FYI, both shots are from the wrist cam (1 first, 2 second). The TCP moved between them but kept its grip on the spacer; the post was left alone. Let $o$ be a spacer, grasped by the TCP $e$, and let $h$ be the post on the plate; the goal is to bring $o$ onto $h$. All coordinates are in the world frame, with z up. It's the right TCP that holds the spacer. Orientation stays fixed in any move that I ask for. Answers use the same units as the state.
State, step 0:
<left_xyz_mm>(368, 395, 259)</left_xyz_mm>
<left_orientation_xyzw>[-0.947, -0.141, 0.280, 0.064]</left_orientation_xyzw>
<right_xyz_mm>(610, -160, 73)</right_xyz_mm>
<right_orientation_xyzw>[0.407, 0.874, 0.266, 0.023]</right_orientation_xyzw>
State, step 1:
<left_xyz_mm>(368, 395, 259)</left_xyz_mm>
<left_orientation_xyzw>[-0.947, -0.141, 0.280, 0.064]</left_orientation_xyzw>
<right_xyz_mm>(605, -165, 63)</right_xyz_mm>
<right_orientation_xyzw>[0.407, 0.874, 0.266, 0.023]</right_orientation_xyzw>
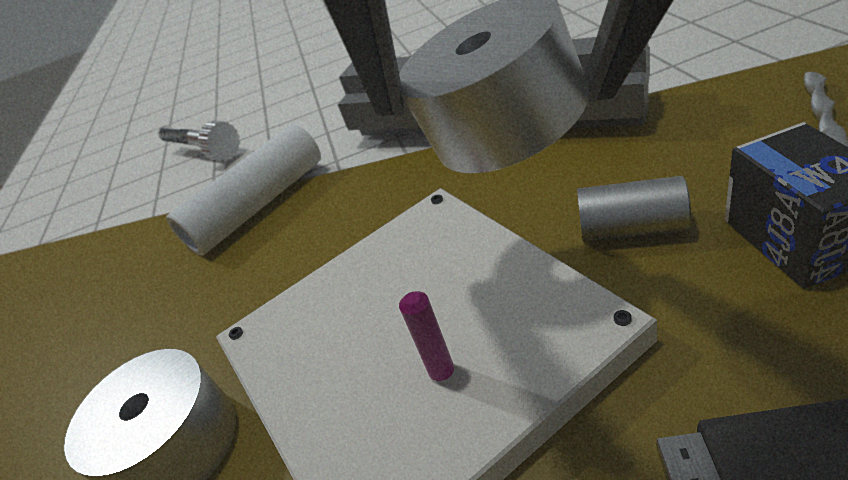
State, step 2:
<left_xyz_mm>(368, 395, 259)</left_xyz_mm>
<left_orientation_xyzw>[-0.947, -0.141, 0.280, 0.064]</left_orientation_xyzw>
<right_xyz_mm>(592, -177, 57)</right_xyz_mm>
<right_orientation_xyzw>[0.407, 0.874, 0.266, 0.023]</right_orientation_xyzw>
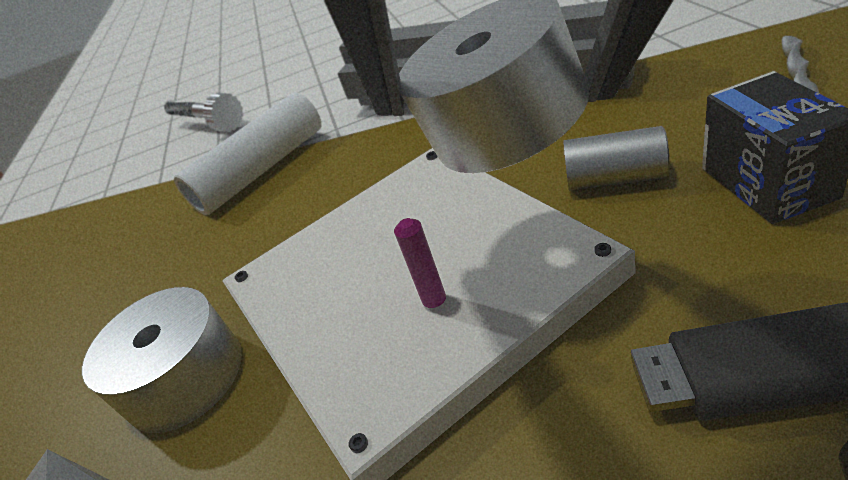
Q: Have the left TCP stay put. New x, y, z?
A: (368, 395, 259)
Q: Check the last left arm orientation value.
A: [-0.947, -0.141, 0.280, 0.064]
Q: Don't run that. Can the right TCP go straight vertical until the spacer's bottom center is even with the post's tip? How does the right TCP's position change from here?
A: (0, 0, -13)
